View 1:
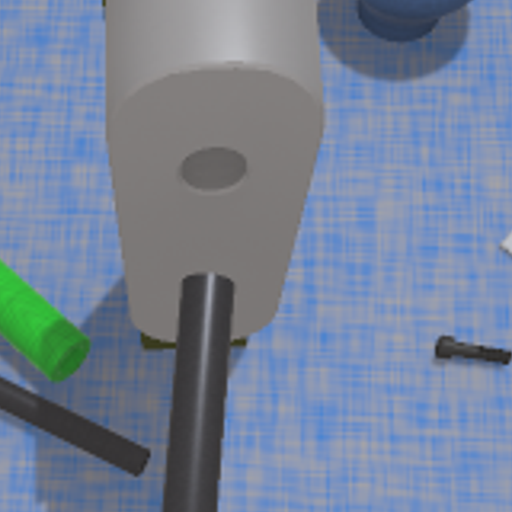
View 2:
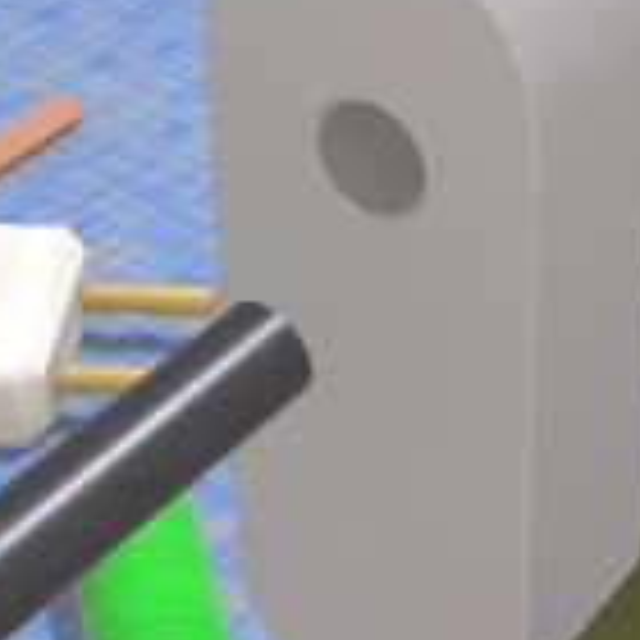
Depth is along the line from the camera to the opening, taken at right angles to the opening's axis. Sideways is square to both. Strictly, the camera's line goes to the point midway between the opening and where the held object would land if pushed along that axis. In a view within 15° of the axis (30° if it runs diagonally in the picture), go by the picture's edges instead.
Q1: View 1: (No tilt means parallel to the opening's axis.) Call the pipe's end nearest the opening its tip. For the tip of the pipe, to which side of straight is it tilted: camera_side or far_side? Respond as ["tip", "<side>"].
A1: ["tip", "camera_side"]

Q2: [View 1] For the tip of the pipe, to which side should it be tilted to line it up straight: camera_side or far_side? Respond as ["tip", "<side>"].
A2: ["tip", "far_side"]

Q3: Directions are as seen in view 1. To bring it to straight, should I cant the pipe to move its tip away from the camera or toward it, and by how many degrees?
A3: Tip away from the camera, 5°

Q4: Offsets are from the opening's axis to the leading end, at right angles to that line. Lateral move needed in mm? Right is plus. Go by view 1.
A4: 1.5 mm

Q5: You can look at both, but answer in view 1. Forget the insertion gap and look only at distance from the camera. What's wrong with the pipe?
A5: Too far from the camera.

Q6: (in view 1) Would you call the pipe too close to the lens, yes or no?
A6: No

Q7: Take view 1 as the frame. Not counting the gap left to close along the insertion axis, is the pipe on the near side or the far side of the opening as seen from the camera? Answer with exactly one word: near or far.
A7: far

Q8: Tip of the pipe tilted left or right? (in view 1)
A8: Right

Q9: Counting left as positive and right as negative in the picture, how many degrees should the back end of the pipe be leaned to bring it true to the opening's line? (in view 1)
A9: -7°

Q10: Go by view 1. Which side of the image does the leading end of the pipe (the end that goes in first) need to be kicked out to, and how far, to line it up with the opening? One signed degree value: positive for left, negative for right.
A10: 7°
